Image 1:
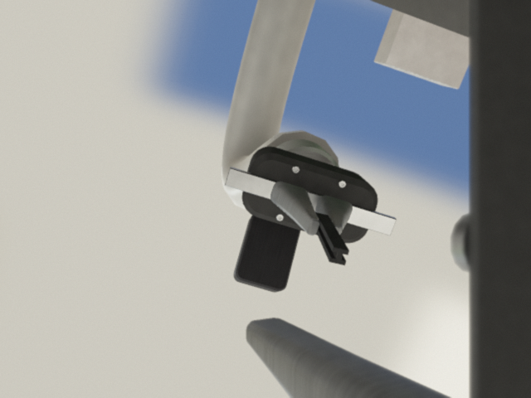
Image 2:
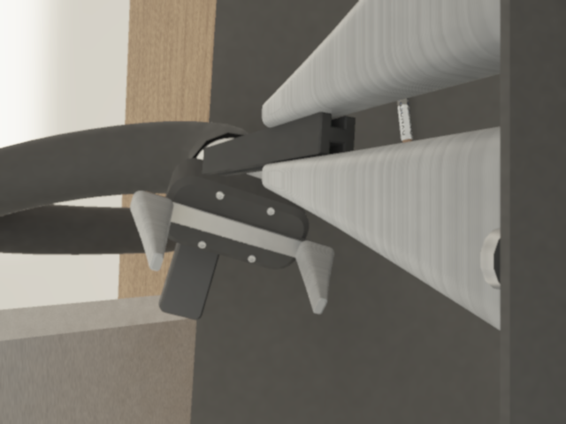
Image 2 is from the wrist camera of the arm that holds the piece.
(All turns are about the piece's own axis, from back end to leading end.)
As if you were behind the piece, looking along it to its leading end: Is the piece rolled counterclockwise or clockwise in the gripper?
Clockwise
